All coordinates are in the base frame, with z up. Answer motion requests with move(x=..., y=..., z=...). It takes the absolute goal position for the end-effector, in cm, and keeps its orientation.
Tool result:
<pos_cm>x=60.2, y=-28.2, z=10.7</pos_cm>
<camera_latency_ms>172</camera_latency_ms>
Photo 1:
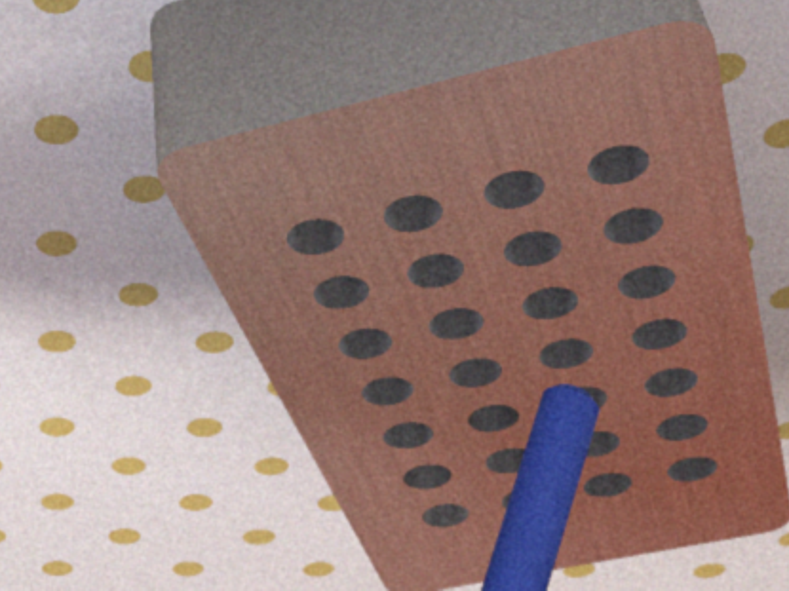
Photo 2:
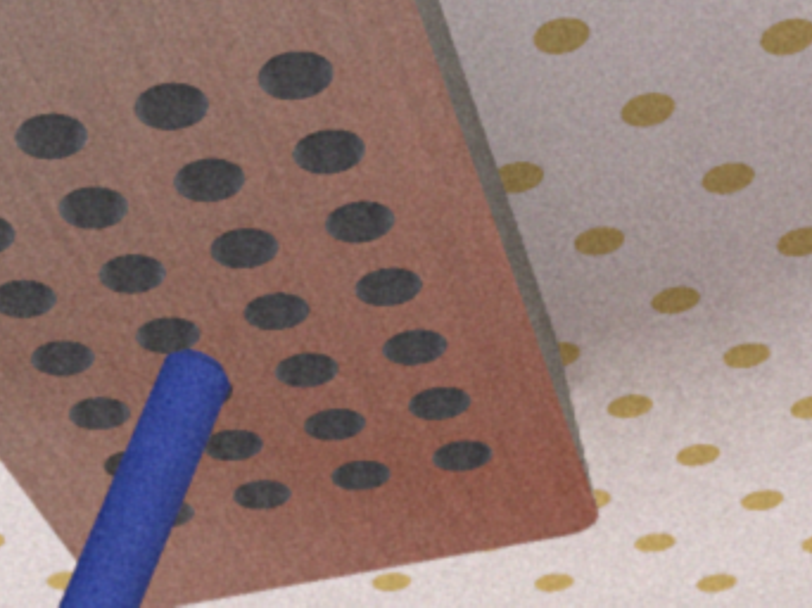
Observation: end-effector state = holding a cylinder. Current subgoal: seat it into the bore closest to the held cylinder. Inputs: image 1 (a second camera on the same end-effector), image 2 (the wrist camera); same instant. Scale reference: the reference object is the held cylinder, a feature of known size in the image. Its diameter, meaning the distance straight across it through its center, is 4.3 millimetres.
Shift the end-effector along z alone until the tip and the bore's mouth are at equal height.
move(x=60.2, y=-28.2, z=8.7)
